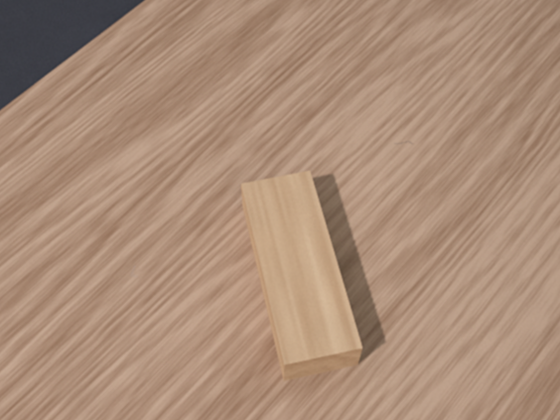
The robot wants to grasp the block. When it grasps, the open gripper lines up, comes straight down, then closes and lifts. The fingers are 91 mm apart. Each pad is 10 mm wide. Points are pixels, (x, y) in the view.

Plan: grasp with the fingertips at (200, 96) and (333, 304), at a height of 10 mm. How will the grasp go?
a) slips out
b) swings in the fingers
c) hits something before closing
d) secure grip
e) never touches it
c
